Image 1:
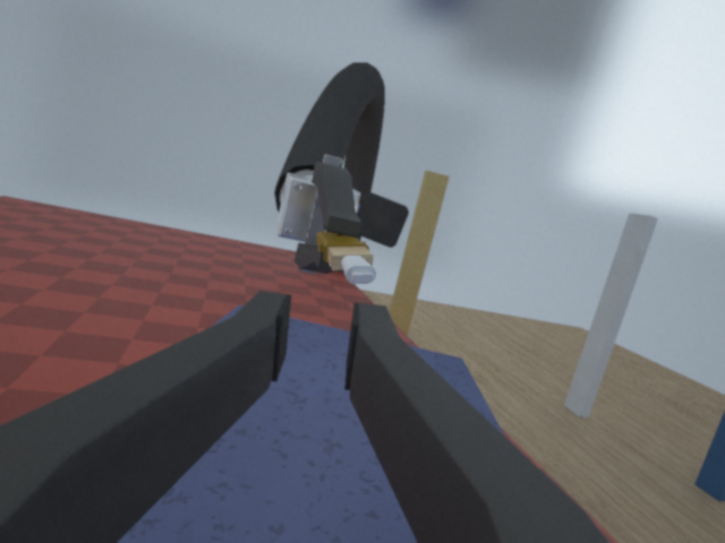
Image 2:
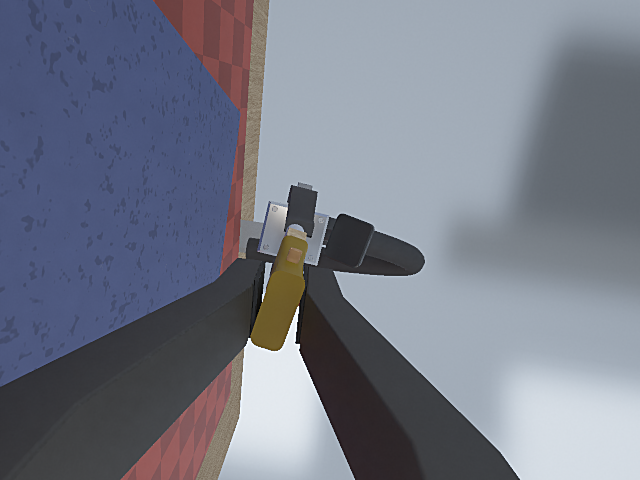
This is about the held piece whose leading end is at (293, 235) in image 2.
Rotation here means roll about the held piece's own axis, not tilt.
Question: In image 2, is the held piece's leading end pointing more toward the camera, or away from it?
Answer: away
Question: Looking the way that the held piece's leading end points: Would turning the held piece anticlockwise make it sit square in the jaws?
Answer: yes
